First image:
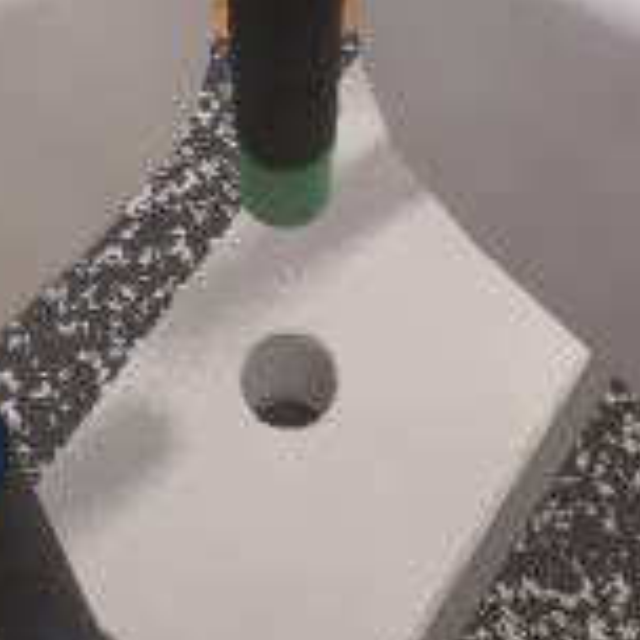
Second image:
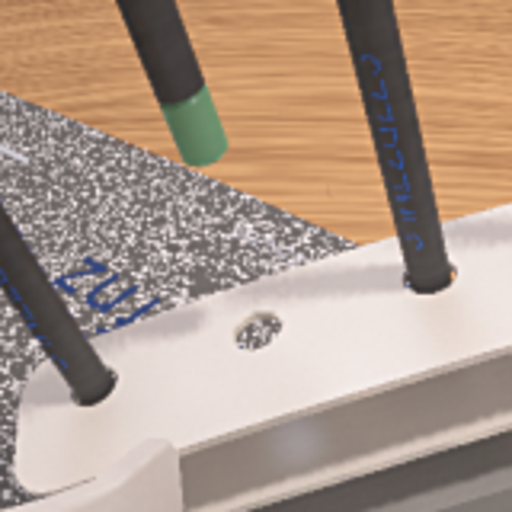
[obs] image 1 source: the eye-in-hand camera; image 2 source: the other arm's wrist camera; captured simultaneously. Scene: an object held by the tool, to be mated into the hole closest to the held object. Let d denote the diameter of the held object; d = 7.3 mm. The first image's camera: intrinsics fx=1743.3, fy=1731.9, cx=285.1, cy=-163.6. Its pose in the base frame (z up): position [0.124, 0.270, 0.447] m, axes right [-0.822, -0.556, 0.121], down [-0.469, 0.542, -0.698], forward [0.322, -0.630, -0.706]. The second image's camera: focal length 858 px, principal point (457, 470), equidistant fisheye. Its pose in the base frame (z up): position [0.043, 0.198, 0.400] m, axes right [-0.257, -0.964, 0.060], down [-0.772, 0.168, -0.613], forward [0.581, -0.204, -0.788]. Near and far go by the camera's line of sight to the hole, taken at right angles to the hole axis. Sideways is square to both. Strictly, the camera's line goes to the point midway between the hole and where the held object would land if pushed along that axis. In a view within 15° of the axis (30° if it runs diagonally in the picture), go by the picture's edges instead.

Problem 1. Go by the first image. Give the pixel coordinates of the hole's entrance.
(288, 379)
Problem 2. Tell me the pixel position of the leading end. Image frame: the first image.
(285, 188)
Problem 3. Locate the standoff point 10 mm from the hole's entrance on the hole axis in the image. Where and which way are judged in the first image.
(288, 343)
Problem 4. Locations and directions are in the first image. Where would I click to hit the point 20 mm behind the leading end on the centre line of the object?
(285, 68)
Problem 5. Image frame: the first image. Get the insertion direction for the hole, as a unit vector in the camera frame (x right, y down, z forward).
[0.00, 0.57, 0.82]
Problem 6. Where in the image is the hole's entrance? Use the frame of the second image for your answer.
(256, 329)
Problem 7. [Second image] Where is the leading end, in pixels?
(207, 156)
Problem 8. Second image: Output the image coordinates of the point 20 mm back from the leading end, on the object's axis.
(161, 41)
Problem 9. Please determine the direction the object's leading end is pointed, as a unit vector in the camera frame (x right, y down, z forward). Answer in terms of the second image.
[0.15, 0.56, 0.81]
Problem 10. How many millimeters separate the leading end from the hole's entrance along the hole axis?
33.2 mm
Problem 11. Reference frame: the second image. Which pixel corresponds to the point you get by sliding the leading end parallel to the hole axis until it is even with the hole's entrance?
(273, 313)
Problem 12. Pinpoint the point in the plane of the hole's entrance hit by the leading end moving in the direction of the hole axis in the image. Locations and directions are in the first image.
(285, 332)
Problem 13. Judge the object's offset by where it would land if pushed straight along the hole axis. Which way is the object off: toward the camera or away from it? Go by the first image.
Away from the camera, 4.4 mm.
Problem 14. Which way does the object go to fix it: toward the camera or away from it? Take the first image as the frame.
Toward the camera, 4.4 mm.
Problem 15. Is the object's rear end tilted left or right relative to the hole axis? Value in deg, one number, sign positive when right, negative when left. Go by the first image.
0
